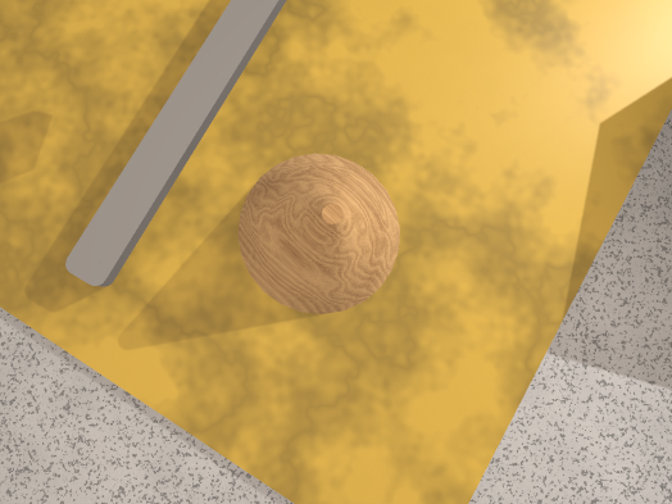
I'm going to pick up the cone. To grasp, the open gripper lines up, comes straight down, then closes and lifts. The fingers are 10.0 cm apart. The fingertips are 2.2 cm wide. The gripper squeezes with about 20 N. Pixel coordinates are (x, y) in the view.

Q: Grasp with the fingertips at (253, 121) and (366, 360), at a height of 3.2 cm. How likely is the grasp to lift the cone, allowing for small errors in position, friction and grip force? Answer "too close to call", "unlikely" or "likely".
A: too close to call
